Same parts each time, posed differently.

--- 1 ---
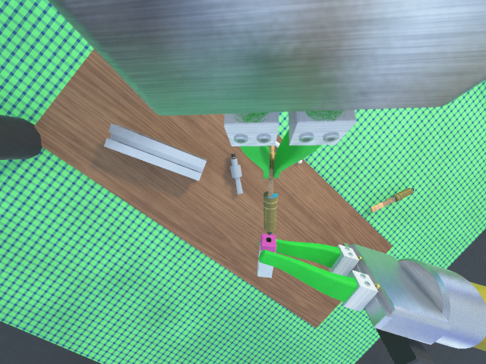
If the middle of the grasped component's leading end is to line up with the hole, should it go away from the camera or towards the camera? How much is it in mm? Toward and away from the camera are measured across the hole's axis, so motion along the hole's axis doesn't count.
Away, 1.4 mm
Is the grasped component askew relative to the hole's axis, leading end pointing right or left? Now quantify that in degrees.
Right, 5°

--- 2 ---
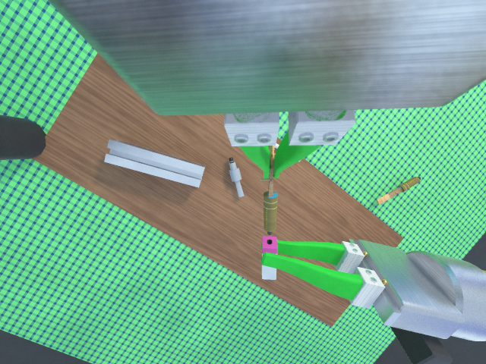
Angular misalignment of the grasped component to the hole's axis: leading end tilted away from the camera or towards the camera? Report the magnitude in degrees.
0°
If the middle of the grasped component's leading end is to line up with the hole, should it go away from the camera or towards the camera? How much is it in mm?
0.0 mm
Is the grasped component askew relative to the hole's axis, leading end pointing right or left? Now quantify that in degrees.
0°

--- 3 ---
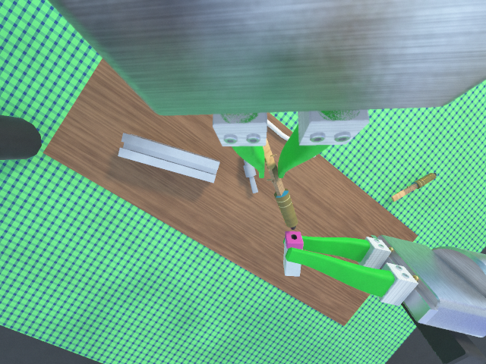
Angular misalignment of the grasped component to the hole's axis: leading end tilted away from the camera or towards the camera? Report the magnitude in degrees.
Away, 9°
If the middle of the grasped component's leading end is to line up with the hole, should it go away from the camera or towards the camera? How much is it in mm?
Towards, 5.9 mm
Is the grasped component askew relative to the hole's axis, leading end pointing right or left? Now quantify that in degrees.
Right, 18°

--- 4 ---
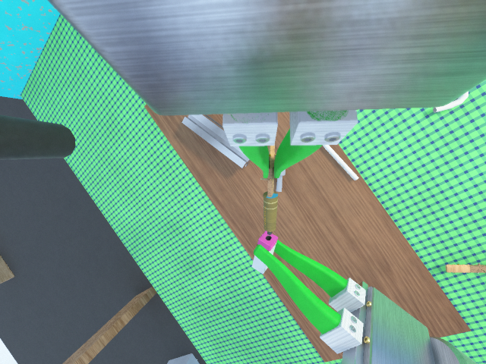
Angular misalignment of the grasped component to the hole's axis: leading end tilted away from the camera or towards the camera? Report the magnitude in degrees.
Towards, 2°
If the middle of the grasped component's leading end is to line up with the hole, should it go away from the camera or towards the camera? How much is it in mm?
Away, 6.1 mm
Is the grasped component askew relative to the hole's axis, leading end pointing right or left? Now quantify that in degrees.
Right, 11°

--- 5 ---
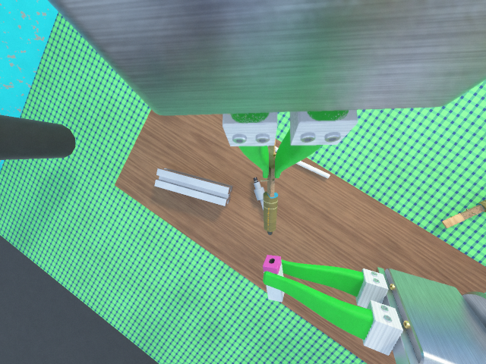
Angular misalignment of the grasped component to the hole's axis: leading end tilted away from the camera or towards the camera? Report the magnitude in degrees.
Away, 6°
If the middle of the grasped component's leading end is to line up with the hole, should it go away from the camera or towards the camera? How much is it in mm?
Towards, 2.8 mm
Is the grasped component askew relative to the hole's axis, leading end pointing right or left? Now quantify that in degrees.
Left, 8°

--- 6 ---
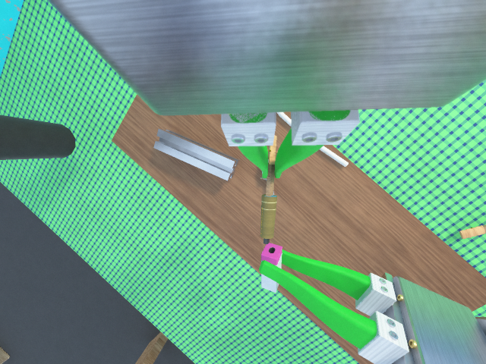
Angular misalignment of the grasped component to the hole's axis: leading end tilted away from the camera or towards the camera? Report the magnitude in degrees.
Towards, 19°
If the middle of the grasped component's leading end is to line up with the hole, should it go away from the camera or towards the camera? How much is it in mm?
Away, 3.1 mm
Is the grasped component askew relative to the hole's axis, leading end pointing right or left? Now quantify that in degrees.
Left, 3°

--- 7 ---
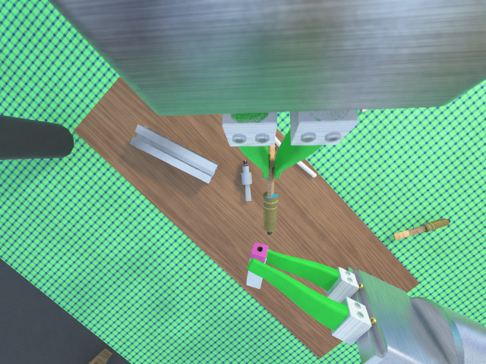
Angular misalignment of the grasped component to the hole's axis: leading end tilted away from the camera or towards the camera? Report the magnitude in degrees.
Away, 3°
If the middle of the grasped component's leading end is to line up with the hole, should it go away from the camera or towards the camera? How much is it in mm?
Towards, 5.4 mm
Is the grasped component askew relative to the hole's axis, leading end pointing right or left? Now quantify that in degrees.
Right, 7°

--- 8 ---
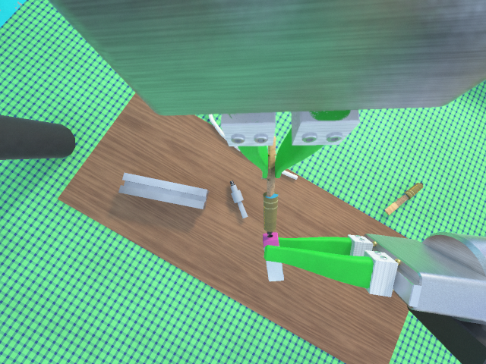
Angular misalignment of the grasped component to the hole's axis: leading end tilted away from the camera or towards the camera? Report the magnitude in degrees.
Away, 17°
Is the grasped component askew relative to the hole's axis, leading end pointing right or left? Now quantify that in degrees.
Left, 8°
